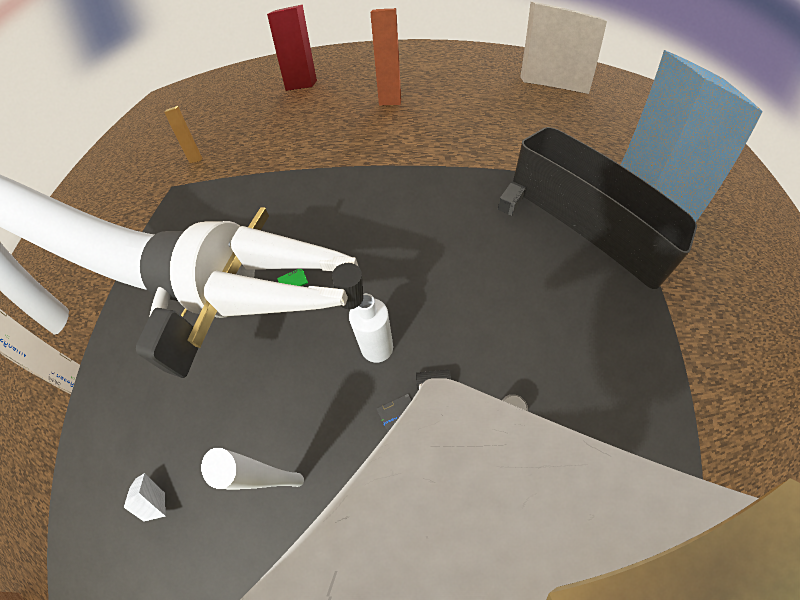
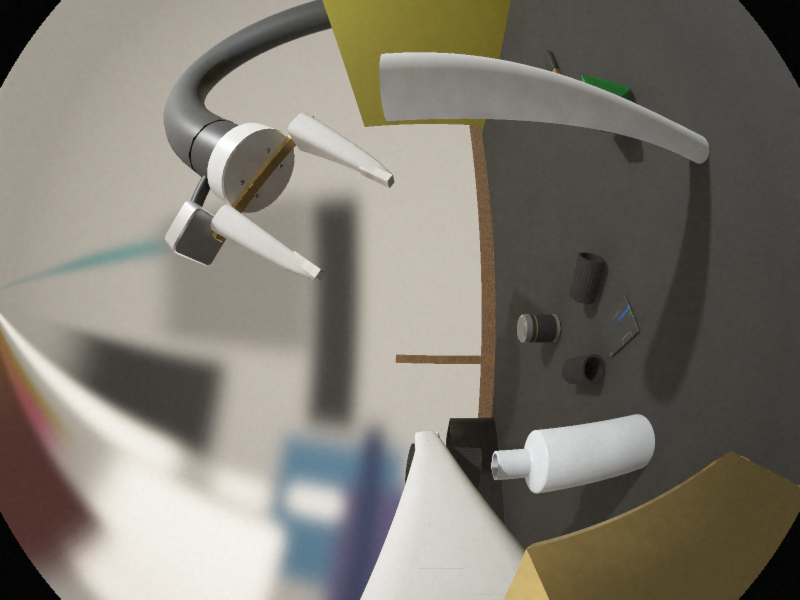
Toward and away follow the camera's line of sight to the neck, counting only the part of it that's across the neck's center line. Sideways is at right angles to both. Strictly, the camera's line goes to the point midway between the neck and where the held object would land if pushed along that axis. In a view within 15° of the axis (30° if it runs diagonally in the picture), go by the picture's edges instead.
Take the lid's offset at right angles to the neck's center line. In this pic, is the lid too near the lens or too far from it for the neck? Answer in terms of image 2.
Too near

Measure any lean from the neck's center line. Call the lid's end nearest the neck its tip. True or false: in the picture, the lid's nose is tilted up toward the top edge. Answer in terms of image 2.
False

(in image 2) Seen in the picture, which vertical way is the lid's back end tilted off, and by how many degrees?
Up, 5°

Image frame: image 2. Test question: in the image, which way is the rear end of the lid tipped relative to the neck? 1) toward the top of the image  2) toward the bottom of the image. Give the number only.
1

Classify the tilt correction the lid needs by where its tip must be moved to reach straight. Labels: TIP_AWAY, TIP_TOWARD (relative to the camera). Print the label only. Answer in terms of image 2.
TIP_AWAY

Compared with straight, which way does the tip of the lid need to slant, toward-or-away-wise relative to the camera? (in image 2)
Away from the camera

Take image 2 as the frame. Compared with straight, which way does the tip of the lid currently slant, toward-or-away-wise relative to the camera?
Toward the camera

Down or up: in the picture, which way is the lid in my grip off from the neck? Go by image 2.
down

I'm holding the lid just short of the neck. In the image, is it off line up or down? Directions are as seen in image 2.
down

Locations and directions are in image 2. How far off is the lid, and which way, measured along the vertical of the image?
2 mm toward the bottom
